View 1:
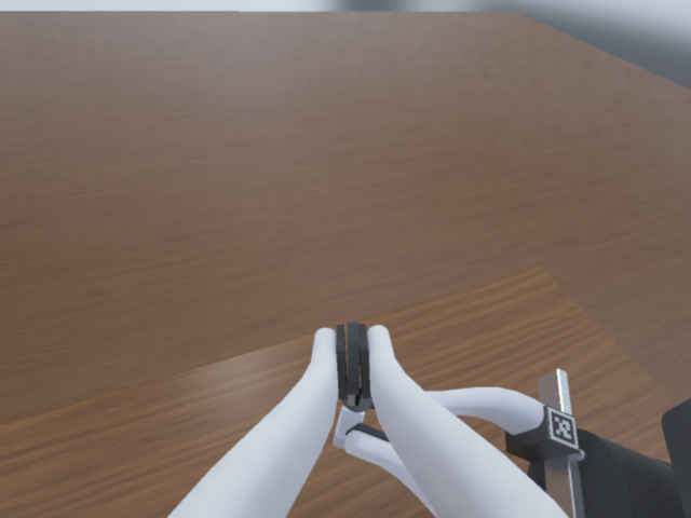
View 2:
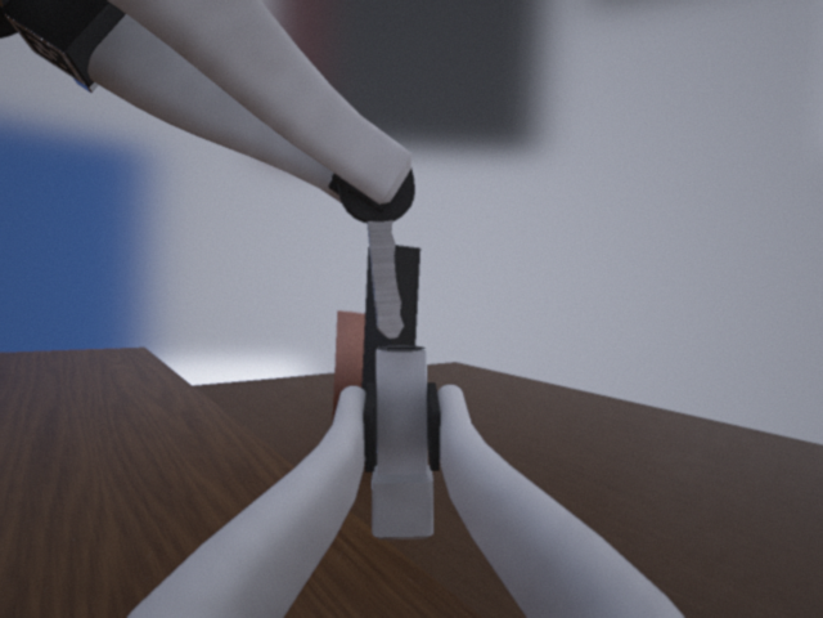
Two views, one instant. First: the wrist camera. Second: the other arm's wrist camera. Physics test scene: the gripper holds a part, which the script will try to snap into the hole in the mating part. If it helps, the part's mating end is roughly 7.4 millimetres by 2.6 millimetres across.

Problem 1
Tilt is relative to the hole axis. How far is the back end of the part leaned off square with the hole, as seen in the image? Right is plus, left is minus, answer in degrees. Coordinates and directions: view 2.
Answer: -5°

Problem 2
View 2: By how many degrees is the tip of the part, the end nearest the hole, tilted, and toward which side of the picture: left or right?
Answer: 5° to the right

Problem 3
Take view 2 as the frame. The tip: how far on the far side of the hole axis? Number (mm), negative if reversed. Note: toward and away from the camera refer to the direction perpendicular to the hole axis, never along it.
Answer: 2.3

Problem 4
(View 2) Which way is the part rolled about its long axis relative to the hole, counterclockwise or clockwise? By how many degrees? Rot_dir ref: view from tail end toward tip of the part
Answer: counterclockwise, 15°

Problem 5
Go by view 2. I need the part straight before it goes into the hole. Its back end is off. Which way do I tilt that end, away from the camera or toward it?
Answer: Toward the camera.

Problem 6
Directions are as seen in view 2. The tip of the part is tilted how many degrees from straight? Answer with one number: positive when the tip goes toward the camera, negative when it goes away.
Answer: +3°

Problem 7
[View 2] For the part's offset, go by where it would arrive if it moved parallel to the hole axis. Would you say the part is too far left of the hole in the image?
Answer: Yes

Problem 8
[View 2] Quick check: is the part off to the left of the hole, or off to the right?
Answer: It's off to the left.

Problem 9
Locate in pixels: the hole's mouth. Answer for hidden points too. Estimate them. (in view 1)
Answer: (357, 396)

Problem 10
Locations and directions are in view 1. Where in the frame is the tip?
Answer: (351, 398)

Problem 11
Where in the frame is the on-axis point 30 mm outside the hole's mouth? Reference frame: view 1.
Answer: (365, 365)

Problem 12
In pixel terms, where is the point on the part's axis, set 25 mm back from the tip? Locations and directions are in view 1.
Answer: (351, 377)

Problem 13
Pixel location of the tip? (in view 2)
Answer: (392, 337)

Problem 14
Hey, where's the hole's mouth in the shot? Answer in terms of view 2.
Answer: (401, 348)

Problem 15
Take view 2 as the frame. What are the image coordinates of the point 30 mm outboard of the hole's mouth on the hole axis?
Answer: (400, 239)

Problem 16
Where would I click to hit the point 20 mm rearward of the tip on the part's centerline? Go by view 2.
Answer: (385, 267)

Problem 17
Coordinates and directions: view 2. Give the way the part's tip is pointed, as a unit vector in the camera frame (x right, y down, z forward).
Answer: [0.10, 0.99, -0.01]

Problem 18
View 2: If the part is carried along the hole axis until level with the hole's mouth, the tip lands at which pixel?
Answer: (392, 347)

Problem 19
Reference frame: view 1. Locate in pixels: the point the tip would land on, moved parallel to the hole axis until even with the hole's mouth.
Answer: (350, 400)

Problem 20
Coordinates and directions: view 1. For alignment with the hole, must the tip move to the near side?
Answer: no

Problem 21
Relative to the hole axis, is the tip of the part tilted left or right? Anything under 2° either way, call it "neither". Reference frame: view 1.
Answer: right

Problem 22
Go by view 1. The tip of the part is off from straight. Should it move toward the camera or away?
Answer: toward

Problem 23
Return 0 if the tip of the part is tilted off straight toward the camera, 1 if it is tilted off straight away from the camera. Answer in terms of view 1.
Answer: 1
